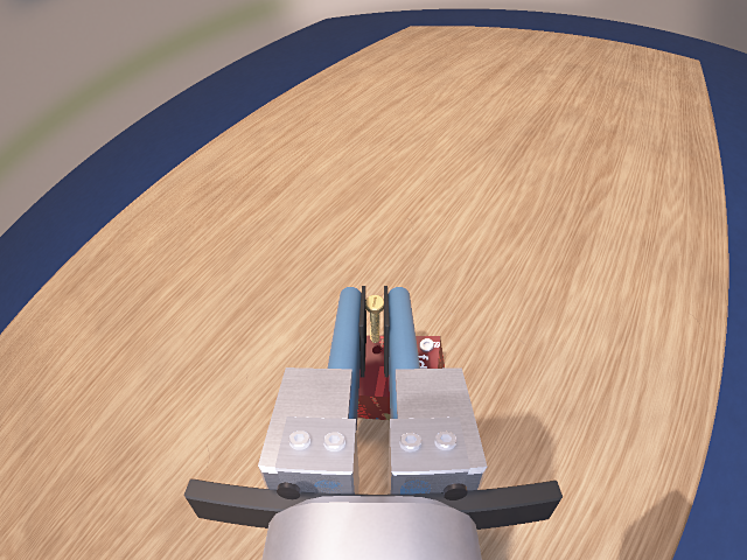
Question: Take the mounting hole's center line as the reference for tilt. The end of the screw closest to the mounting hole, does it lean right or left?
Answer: It leans left.

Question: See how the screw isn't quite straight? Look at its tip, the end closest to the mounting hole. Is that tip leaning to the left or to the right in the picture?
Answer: Left

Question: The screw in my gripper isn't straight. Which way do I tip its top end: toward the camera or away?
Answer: Away from the camera.

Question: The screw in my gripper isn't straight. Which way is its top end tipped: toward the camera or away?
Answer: Toward the camera.

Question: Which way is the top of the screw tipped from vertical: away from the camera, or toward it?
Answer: toward

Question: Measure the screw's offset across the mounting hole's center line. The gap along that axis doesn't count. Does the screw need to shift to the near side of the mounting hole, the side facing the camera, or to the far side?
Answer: near

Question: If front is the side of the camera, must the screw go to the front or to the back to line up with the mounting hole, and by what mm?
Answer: To the front, 3 mm.

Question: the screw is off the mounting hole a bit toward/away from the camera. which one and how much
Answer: away, 3 mm
